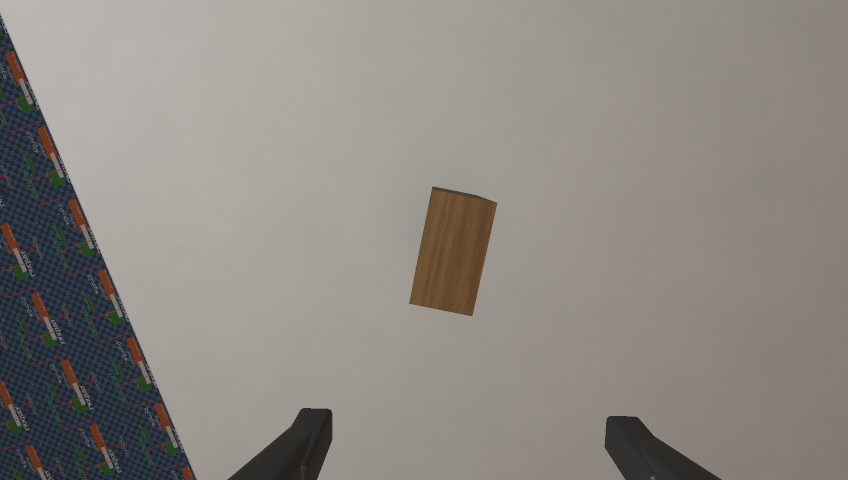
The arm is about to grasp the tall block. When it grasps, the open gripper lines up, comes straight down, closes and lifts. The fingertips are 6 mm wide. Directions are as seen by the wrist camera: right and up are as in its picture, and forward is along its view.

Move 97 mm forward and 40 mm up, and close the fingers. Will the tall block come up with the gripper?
Yes

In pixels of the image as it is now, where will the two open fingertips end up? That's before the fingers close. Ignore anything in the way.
[373, 252] and [523, 255]

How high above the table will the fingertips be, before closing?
69 mm
